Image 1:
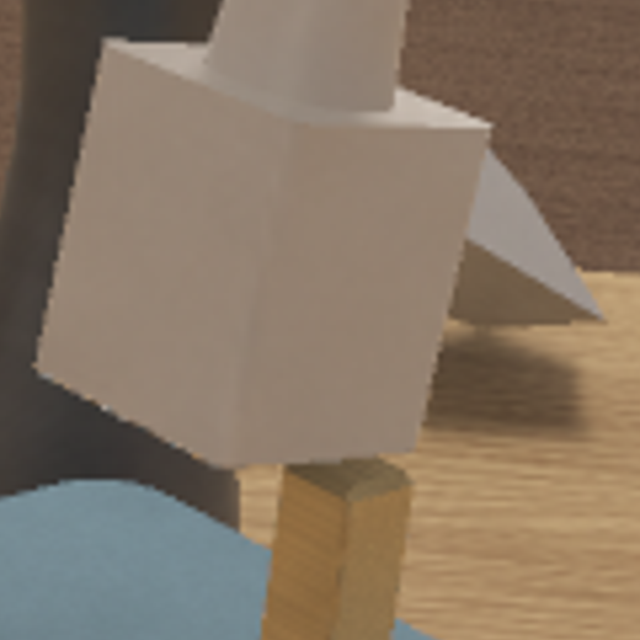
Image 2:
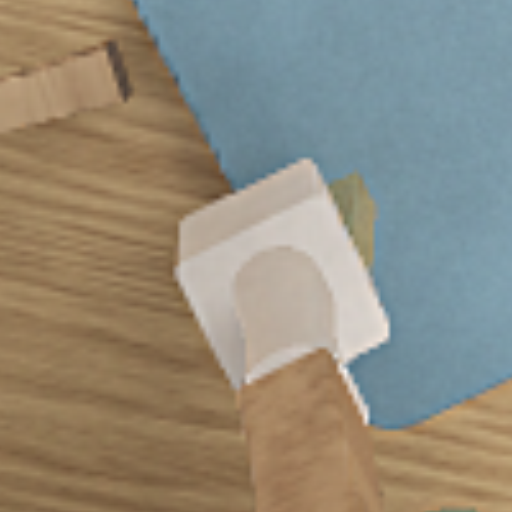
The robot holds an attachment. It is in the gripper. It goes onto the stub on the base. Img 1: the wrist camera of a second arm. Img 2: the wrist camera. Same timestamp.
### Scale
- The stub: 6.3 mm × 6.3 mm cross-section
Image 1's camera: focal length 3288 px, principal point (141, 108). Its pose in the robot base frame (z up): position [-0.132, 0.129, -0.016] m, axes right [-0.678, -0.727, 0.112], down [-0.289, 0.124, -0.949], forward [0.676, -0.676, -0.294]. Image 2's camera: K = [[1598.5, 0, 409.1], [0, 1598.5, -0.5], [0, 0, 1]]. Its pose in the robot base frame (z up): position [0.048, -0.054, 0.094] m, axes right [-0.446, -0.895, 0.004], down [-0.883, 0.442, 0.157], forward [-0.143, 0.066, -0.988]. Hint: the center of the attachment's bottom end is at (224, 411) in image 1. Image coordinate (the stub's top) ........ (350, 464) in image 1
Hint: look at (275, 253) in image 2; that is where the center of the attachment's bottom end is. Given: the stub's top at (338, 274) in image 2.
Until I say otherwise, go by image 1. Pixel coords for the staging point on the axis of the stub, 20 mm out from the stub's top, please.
(392, 165)
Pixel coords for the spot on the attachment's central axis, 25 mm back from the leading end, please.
(309, 31)
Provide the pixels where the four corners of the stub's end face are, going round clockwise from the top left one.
(295, 457), (349, 442), (405, 470), (351, 486)
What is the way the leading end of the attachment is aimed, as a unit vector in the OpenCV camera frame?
[-0.21, 0.96, 0.19]
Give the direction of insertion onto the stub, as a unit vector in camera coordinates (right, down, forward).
[-0.11, 0.95, 0.29]
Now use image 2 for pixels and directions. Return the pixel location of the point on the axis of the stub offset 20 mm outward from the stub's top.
(331, 332)
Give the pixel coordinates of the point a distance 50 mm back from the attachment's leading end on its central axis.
(299, 387)
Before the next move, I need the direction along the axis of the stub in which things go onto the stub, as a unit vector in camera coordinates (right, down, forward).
[0.00, -0.16, 0.99]
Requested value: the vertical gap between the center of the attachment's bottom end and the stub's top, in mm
2.2 mm
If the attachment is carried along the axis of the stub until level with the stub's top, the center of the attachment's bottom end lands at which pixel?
(277, 248)
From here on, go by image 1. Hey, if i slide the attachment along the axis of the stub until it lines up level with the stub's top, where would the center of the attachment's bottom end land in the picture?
(219, 443)
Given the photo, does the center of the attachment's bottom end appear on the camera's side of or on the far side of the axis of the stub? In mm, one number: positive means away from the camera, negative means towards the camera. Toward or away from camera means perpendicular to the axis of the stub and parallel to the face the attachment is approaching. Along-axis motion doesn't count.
+0.3
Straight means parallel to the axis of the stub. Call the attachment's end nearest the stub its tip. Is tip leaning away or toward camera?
toward
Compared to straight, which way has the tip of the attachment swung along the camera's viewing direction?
Toward the camera
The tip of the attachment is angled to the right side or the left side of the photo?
It is angled to the left side.
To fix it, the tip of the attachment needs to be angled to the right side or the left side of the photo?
It needs to be angled to the right side.
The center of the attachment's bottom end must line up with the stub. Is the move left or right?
right
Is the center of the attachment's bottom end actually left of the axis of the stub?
yes
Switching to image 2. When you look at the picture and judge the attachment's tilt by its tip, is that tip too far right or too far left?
The tip is too far left.
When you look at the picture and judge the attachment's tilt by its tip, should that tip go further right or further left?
The tip should go further right.
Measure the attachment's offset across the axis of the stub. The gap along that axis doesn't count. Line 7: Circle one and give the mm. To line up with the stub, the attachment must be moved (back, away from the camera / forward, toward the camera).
Back, away from the camera, 1.9 mm
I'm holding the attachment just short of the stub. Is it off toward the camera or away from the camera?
It's off toward the camera.
